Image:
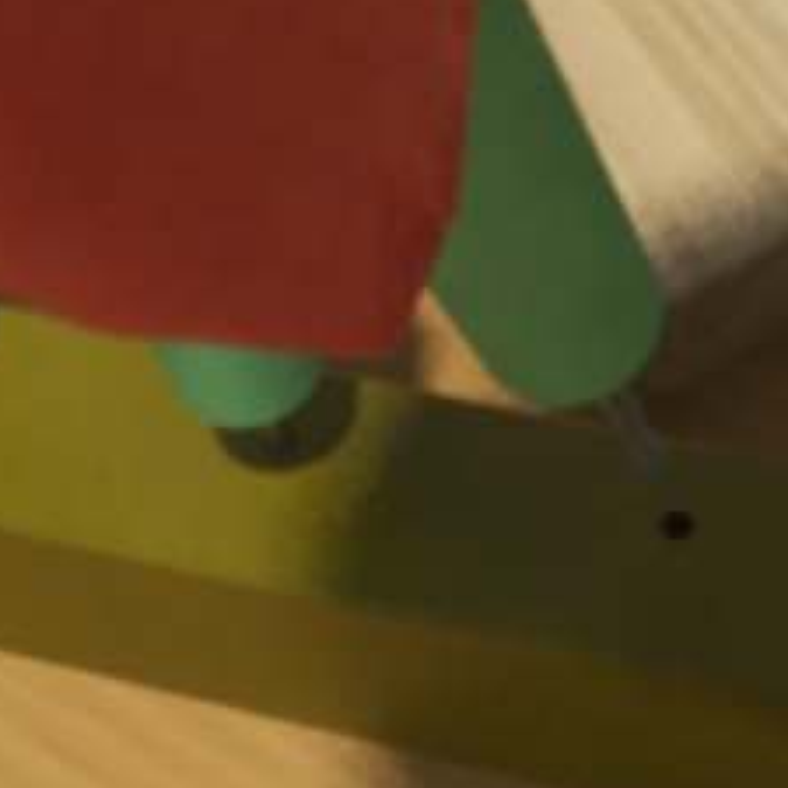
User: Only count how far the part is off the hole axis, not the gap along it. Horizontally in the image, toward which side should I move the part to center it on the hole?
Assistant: The right.

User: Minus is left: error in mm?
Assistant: -0.6 mm

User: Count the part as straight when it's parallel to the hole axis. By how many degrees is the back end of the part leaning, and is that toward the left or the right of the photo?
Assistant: 7.2°, toward the left.

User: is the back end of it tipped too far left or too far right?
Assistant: left

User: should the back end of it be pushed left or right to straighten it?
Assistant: right

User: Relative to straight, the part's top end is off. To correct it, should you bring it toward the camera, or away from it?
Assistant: away

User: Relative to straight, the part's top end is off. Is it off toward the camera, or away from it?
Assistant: toward

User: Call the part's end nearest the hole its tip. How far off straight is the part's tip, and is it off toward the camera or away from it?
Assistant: 13.2°, away from the camera
